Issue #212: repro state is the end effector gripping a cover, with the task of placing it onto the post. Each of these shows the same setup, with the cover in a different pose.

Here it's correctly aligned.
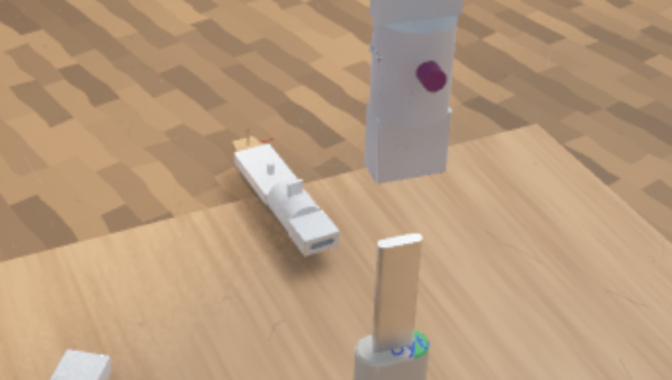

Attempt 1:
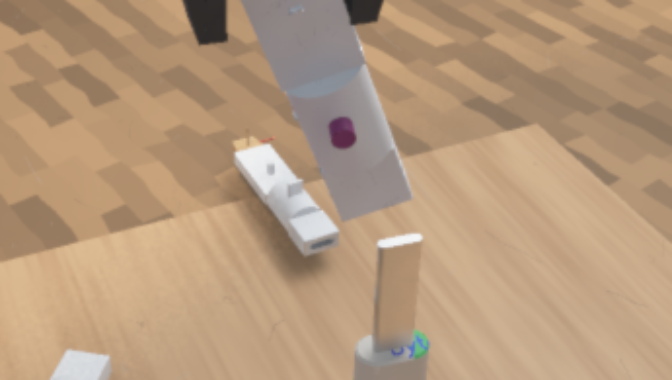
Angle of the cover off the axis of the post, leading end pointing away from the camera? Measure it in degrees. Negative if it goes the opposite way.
+9
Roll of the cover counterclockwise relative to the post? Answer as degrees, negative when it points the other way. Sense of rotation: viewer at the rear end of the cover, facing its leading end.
-11
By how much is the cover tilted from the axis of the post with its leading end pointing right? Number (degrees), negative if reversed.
+18
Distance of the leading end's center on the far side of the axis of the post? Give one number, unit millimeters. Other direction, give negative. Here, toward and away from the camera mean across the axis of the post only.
-2.8
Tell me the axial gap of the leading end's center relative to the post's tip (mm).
12.3 mm

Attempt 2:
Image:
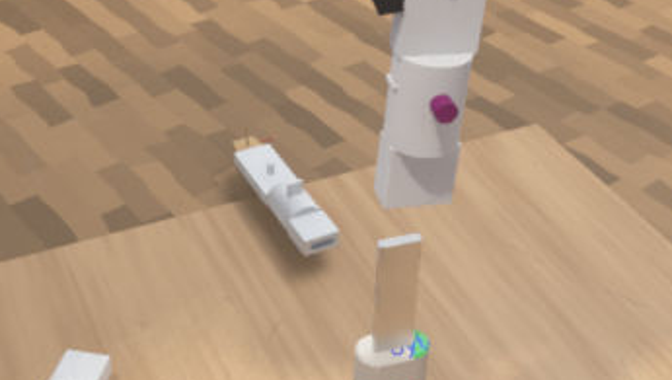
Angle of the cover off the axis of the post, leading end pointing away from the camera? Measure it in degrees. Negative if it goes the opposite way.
-3
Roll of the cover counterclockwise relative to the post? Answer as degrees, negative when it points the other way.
-3
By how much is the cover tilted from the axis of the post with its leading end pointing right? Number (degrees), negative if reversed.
-3
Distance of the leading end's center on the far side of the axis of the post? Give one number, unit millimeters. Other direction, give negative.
+4.2
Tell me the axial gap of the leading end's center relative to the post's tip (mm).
8.3 mm

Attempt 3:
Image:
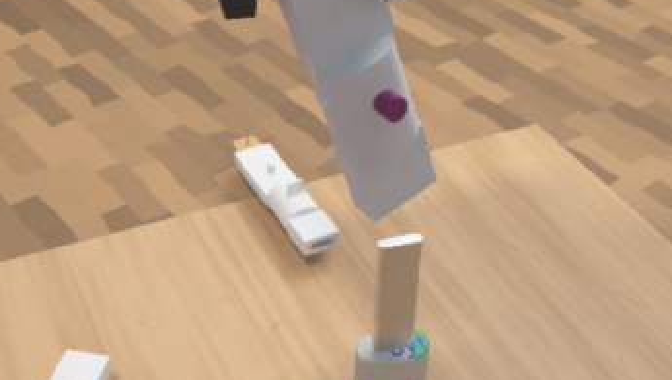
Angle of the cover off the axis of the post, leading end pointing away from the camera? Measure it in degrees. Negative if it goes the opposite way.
+8
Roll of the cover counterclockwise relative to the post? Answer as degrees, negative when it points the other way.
+14
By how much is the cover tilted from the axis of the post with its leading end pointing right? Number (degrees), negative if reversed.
+16
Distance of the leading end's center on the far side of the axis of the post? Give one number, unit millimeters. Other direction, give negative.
-13.1
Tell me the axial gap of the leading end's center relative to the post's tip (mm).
21.7 mm

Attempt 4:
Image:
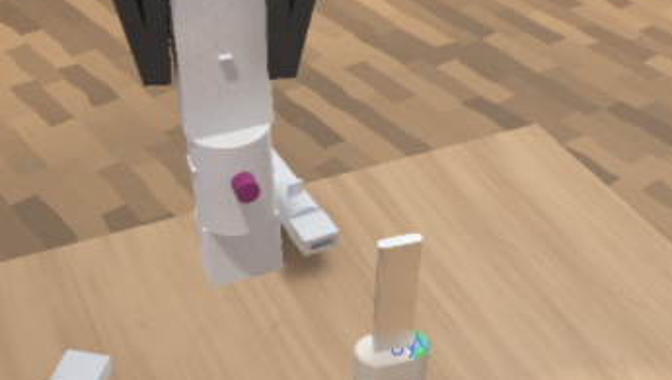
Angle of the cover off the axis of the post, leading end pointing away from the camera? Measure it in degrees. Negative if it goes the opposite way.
0
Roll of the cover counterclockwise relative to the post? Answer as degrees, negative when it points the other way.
+3
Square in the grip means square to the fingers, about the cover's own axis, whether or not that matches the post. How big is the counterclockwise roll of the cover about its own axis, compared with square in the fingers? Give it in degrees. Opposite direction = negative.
+12
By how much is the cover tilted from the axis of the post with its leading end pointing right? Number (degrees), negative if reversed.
+3
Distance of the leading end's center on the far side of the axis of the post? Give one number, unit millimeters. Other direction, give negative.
-9.6
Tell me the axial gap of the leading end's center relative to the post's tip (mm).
0.5 mm

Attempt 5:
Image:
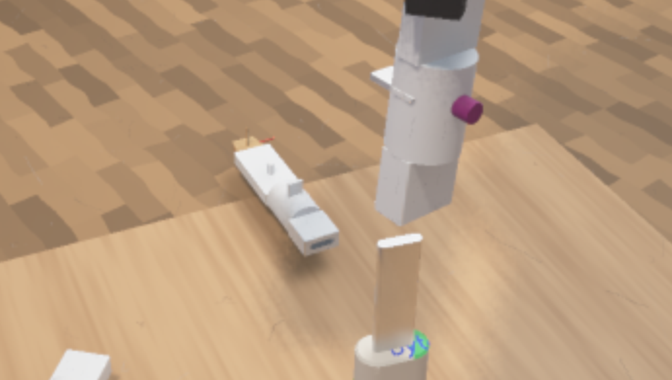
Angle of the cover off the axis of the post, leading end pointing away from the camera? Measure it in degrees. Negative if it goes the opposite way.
-4
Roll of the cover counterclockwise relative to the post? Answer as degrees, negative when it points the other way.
+24
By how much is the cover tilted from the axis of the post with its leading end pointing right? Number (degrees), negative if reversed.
-4
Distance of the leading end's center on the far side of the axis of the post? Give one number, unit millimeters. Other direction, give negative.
-4.1
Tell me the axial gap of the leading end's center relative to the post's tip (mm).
11.9 mm

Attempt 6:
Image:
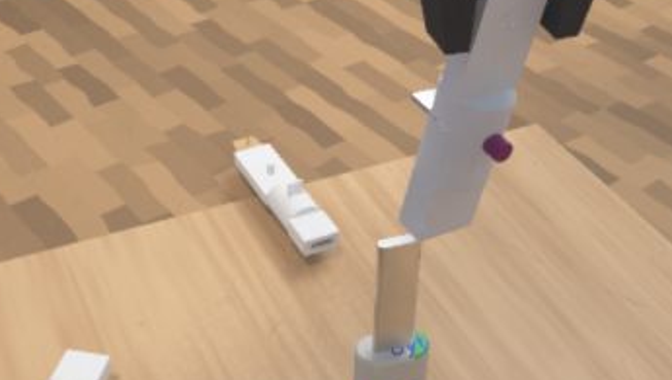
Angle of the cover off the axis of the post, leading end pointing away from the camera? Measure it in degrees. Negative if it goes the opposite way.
0
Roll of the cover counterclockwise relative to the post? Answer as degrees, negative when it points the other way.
+17
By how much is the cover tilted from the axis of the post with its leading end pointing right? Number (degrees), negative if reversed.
-10
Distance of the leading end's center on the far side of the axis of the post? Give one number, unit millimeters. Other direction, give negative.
+3.0
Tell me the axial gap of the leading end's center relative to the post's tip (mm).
2.8 mm

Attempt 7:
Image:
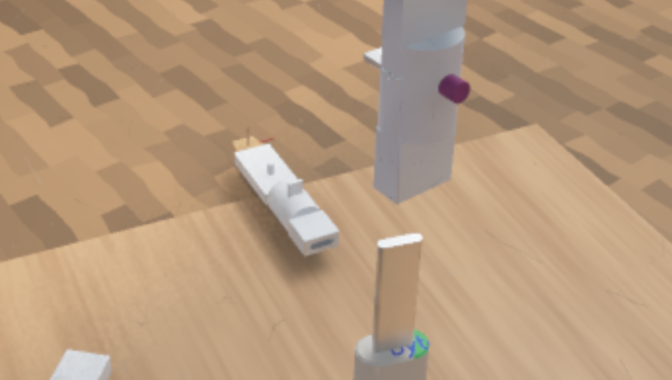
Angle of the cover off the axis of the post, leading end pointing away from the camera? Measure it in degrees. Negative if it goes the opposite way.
-1
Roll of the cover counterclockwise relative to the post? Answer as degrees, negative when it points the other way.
+20
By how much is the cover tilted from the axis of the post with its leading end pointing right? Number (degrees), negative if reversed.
0
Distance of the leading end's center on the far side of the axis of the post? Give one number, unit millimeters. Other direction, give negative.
+0.6
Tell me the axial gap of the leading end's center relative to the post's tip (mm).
14.0 mm
